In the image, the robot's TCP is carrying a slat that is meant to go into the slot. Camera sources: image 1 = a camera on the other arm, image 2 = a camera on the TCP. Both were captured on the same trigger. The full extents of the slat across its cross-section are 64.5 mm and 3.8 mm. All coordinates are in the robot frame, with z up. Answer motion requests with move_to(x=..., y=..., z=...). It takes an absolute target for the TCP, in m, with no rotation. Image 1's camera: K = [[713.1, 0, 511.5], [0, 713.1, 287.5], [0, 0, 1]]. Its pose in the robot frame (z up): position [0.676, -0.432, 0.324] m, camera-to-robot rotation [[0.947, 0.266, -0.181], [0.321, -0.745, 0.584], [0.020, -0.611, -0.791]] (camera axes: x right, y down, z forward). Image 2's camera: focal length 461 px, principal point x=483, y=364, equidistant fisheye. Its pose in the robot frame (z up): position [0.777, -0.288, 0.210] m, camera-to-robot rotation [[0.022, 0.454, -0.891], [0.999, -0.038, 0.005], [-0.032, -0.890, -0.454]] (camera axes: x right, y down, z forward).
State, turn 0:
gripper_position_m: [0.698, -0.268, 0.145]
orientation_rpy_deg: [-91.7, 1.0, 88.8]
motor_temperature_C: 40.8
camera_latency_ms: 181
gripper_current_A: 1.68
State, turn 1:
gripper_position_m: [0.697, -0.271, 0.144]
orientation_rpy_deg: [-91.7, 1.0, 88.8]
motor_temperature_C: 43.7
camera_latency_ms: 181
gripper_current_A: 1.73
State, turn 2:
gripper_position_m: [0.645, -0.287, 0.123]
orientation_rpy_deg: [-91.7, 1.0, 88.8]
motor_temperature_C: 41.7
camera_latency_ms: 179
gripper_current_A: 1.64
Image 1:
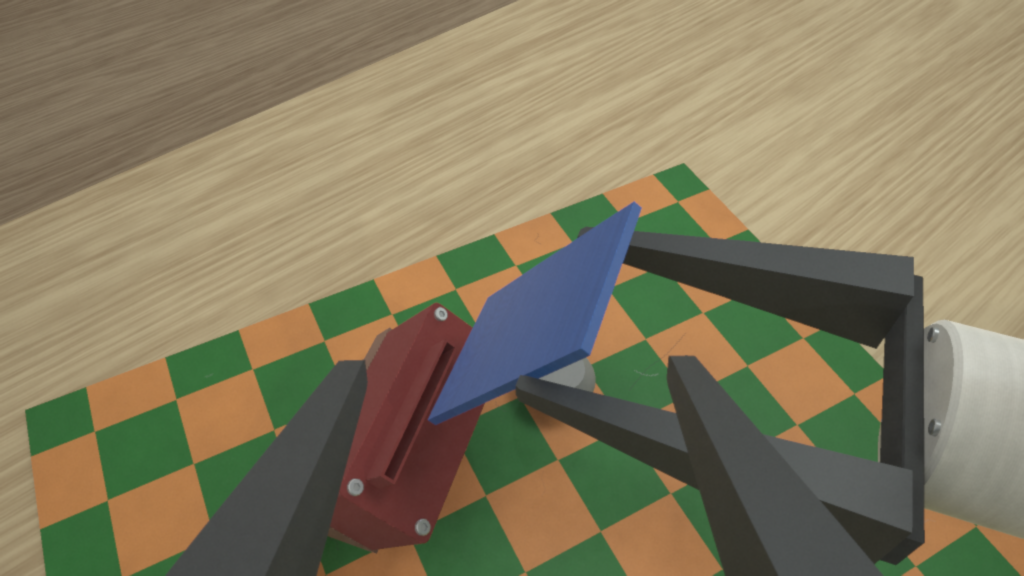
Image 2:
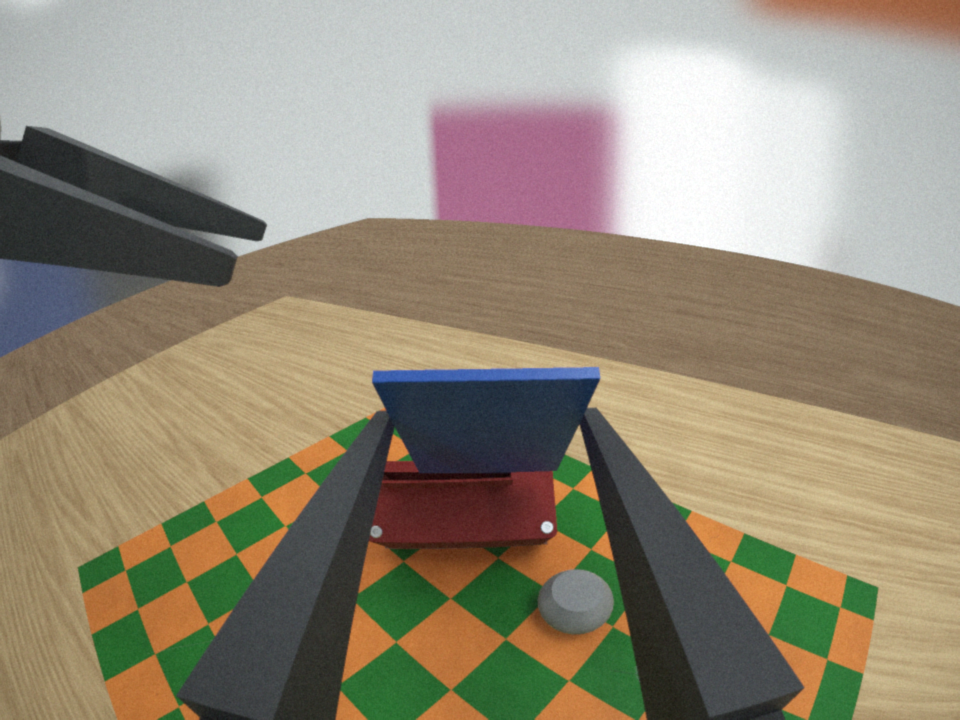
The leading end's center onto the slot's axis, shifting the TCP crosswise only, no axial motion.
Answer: move_to(x=0.644, y=-0.308, z=0.124)
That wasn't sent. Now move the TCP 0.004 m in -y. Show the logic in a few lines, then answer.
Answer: Now at [0.645, -0.287, 0.123]
Move by [0.000, -0.004, 0.000]
x: 0.645 + 0.000 = 0.645
y: -0.287 - 0.004 = -0.291
z: 0.123 + 0.000 = 0.123
Answer: move_to(x=0.645, y=-0.291, z=0.123)
